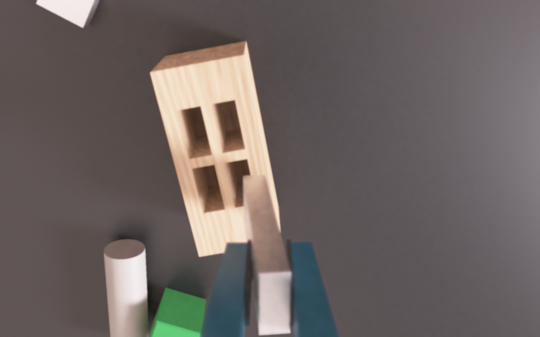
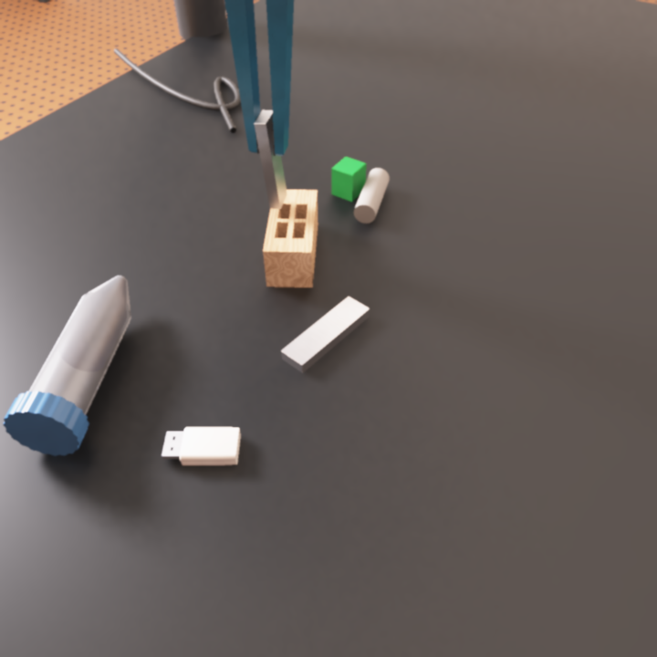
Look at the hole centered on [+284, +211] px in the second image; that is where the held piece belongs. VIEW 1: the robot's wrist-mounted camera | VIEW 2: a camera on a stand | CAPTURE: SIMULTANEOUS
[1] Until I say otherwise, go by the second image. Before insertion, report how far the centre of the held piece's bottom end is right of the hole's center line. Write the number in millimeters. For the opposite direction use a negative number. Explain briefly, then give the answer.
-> Leading end at (278, 201), hole at (284, 211)
Gap along the axis ≈ 4.4 mm
Pushed straight in, it lands at (279, 207)
Its miss has a component of 4.9 px left
Scale that way ≈ 1.57 px/mm
Offset = 4.9 / 1.57 = 3.1 mm
So: -3.1

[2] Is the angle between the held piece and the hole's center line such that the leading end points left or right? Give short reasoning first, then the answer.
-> Leading end at (278, 201)
50 mm back along its center line: (266, 129)
If it were straight, that would be at (273, 129)
The difference has a component of 7.2 px left
At about 1.73 px/mm, that's 7.2 / 1.73 = 4.2 mm
Its back end leans asin(4.2 / 50) = 5° that way, so its leading end points right
So: right

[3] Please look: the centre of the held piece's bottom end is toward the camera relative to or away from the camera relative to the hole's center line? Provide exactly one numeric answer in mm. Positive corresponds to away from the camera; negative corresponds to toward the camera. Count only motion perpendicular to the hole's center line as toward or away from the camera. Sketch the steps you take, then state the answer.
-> The second image: leading end at (278, 201), hole at (284, 211)
The first image: leading end at (254, 198), hole at (241, 183)
Let g be the gap along the axis, d the offset away from the second image's camera, and s the offset to the right in the second image
s ≈ -3.1 mm
In the second image it looks 6.1 mm out along the axis: 0.82 g + 0.58 d = 6.1
In the first image it looks 4.3 mm out along the axis: 0.4 g + 0.85 d + 0.36 s = 4.3
Solving: g = 4.4 mm, d = 4.3 mm
So: +4.3

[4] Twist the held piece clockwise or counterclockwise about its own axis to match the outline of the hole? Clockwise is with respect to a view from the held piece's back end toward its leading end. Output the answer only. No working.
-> counterclockwise

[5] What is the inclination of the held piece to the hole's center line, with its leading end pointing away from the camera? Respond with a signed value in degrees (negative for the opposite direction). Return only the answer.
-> -1

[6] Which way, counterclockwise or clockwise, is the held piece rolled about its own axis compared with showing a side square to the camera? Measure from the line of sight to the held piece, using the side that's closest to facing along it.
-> clockwise
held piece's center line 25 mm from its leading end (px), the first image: (261, 234)
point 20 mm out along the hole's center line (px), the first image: (239, 210)
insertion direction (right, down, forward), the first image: [-0.02, -0.37, 0.93]
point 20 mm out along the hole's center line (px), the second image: (282, 184)
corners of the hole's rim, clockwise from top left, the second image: (279, 203), (291, 203), (289, 218), (277, 218)
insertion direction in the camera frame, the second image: [0.01, 0.70, 0.72]
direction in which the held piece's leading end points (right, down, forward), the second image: [0.09, 0.70, 0.71]
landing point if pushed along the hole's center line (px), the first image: (254, 192)

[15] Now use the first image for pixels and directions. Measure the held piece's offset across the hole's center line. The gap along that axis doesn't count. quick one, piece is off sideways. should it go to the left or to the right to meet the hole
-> to the left

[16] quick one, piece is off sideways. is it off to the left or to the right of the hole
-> to the right
